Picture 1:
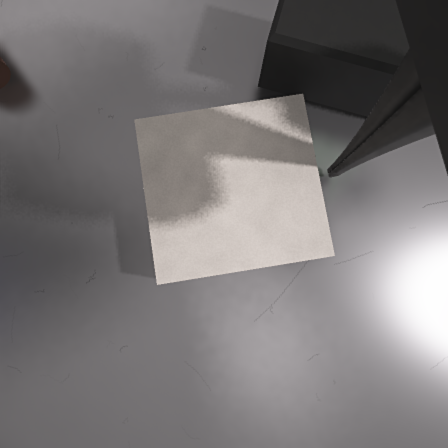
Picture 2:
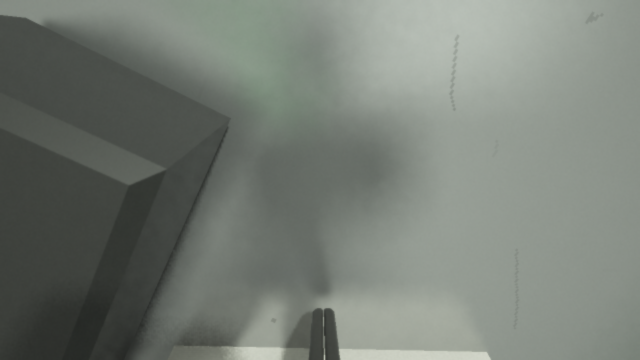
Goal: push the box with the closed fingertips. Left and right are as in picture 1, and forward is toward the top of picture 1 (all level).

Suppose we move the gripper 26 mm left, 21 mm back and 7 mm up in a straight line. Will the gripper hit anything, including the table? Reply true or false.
true
